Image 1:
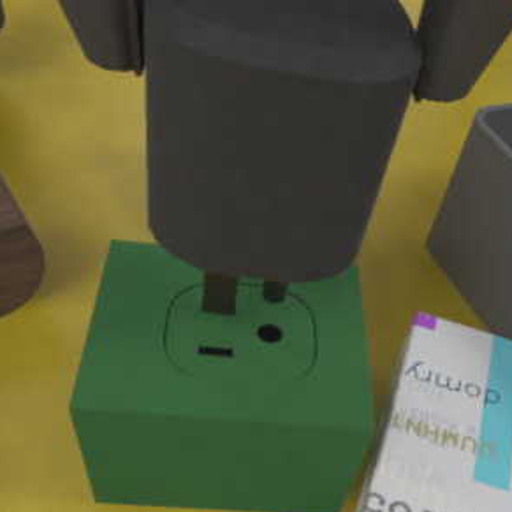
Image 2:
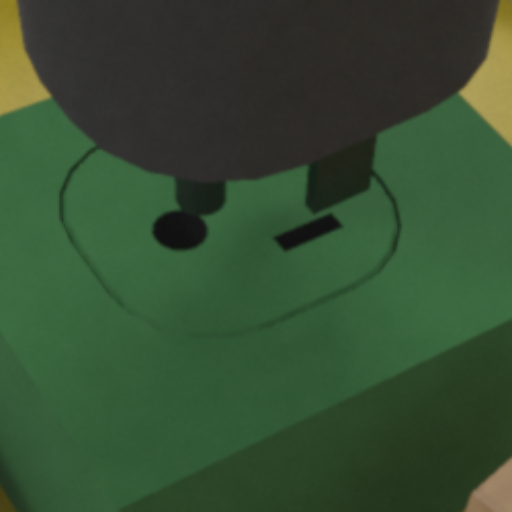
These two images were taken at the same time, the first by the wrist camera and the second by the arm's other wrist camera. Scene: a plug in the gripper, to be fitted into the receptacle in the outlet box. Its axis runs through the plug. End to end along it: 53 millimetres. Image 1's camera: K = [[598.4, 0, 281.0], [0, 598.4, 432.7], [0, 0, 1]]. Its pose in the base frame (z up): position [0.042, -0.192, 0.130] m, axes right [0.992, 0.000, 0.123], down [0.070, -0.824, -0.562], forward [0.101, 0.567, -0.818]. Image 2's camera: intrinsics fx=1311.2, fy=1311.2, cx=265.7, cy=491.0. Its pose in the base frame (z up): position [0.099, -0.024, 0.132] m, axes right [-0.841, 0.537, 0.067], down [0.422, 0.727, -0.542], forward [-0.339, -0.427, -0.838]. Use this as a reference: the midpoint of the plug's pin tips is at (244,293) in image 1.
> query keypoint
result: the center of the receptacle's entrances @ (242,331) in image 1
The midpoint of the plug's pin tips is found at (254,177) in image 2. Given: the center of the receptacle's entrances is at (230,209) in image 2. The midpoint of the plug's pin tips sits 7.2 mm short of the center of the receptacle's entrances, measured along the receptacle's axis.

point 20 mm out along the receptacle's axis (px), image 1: (249,254)
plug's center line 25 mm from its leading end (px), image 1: (261,183)
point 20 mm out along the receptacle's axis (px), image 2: (240,43)
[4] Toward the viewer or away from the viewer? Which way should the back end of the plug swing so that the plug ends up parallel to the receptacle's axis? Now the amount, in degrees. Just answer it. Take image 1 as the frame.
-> 1 degree toward
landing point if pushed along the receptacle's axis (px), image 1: (242,319)
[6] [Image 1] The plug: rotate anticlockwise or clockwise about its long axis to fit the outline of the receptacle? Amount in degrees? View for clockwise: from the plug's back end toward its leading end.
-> 0 degrees
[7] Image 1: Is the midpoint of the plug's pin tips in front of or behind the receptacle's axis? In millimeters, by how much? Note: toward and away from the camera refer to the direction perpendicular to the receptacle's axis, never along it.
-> 3.5 mm behind
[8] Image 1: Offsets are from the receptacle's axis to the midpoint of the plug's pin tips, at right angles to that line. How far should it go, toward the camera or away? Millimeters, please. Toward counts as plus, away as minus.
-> +3.5 mm
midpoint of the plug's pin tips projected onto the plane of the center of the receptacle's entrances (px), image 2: (250,231)
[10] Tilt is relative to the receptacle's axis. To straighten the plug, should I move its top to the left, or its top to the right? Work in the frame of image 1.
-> Top to the left
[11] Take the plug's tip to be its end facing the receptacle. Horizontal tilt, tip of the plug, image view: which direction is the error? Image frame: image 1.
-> Left
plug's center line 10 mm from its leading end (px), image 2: (257,95)
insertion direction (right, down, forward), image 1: [-0.12, 0.56, 0.82]
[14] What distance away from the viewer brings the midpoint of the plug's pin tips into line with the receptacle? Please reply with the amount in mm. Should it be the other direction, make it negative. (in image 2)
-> 2.8
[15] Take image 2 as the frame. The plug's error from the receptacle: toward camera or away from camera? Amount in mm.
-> Toward camera, 2.8 mm.
